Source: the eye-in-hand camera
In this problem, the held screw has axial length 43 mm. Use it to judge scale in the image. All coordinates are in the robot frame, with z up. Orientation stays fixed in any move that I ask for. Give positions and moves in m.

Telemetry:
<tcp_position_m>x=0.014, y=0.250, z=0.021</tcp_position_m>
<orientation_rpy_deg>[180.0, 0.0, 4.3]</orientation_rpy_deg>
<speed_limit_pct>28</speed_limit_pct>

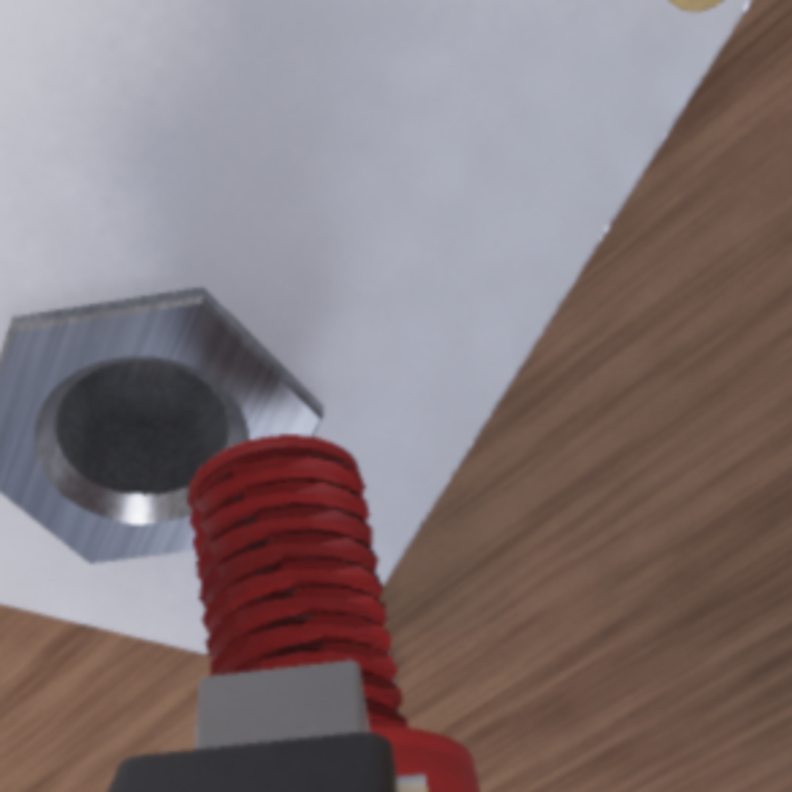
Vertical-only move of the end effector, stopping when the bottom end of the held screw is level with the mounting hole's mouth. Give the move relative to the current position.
x=0.000, y=0.000, z=-0.010
